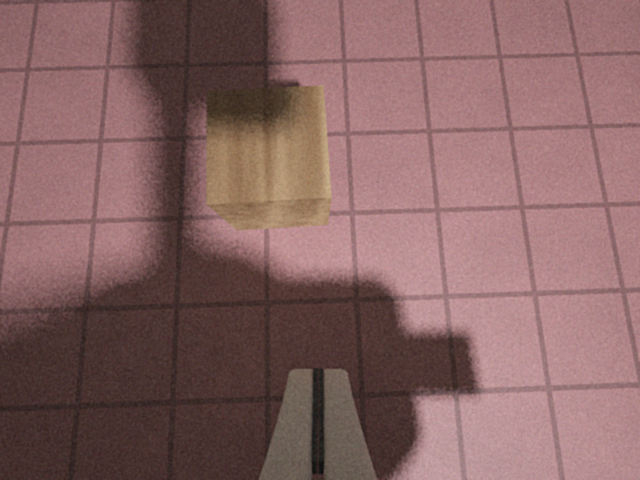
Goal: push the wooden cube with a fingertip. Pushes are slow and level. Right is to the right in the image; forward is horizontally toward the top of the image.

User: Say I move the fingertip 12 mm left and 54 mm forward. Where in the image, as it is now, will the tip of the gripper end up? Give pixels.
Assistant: (278, 189)

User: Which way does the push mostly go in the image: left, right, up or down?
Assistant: up

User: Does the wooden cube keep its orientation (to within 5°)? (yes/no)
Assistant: yes

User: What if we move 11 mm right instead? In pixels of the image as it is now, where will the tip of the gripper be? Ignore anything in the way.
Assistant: (358, 373)

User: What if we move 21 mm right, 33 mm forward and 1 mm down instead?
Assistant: (388, 257)
